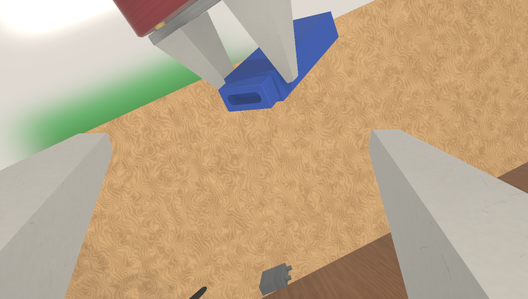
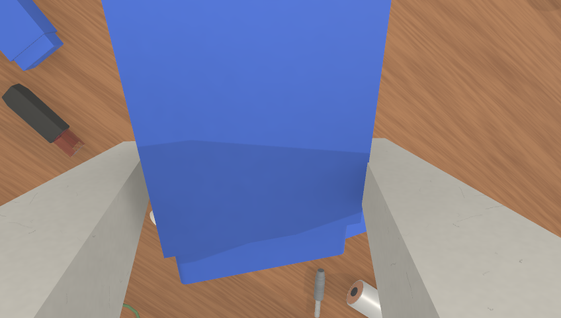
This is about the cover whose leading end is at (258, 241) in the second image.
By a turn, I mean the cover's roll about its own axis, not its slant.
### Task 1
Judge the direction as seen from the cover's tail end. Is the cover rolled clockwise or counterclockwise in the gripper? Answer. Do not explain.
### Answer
counterclockwise

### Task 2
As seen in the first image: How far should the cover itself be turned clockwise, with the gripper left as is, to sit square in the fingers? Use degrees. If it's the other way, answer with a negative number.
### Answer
-12

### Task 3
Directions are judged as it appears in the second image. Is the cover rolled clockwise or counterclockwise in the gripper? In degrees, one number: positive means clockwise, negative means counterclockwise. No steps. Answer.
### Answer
-12
